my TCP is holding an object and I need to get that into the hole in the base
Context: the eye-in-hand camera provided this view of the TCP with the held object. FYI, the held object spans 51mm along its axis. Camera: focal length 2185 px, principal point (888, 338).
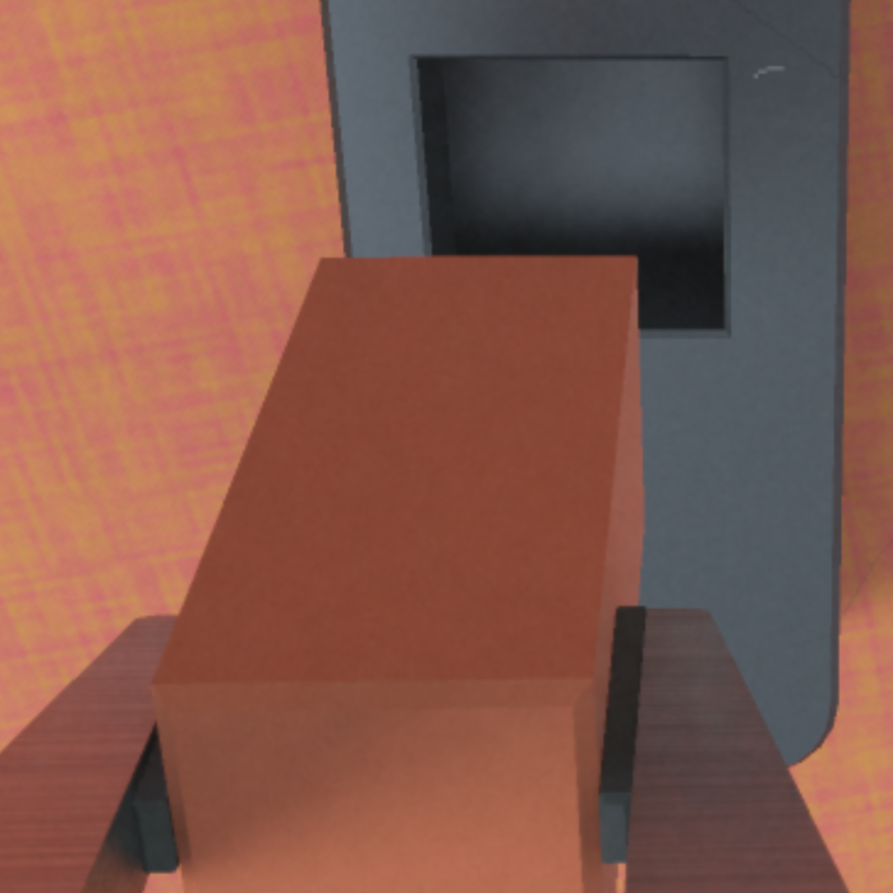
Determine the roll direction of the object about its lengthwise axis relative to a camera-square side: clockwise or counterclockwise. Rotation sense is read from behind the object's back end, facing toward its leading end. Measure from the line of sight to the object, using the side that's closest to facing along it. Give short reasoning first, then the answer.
Across its leading end, its midline runs from (351, 387) to (627, 385)
Square to the camera, that would run from (352, 358) to (624, 413)
So it's rolled about 14° counterclockwise
So: counterclockwise
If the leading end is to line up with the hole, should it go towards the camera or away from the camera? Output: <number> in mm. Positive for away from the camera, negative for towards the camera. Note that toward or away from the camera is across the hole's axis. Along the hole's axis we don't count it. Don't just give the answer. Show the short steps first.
Leading end at (490, 386), hole at (575, 201)
Gap along the axis ≈ 29.3 mm
Pushed straight in, it lands at (526, 220)
Its miss has a component of 27.9 px away from the camera
Scale that way ≈ 10.91 px/mm
Offset = 27.9 / 10.91 = 2.6 mm
So: -2.6
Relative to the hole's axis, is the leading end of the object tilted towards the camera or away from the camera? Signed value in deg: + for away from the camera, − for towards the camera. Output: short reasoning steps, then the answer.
Leading end at (490, 386)
50 mm back along its center line: (390, 853)
If it were straight, that would be at (389, 848)
The difference has a component of 5.5 px away from the camera
At about 15.19 px/mm, that's 5.5 / 15.19 = 0.4 mm
Its back end leans asin(0.4 / 50) = 0° that way
So: 0
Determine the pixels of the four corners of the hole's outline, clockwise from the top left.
(415, 61), (722, 62), (724, 332), (437, 333)
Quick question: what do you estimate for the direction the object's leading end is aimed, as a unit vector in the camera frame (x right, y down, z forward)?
[-0.06, -0.46, 0.88]
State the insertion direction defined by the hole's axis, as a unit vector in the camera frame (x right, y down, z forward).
[-0.06, -0.46, 0.89]
